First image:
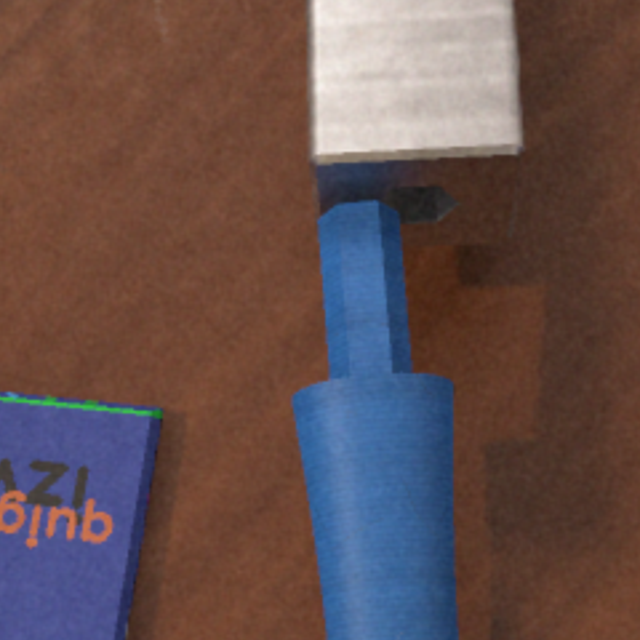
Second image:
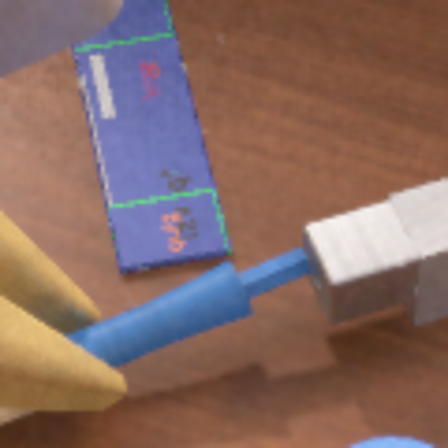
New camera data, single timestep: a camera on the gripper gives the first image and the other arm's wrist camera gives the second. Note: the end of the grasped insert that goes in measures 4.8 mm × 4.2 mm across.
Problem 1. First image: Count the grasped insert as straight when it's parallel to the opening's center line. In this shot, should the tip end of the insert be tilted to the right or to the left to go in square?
It should be tilted to the right.
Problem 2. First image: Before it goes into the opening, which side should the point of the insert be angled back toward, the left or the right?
It should be angled back toward the right.
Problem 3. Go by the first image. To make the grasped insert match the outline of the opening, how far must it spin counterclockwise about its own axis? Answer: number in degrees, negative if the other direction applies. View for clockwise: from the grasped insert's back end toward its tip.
0.0
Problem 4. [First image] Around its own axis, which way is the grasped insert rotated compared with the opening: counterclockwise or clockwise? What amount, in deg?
0.0 deg
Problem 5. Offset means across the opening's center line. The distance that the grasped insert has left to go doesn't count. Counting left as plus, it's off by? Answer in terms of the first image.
3.4 mm
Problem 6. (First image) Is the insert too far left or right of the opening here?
left
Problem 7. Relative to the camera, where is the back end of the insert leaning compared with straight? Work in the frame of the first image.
Away from the camera
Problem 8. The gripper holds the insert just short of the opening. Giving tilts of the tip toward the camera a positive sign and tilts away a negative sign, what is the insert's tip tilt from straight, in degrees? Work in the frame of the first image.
+7.4°
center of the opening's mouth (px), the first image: [415, 205]
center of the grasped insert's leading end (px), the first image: [357, 214]
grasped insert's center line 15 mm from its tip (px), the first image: [378, 462]
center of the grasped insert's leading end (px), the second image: [305, 260]
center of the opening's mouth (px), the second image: [316, 276]
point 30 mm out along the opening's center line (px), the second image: [127, 333]
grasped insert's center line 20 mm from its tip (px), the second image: [185, 311]
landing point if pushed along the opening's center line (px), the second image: [308, 259]
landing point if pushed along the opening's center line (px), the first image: [357, 207]
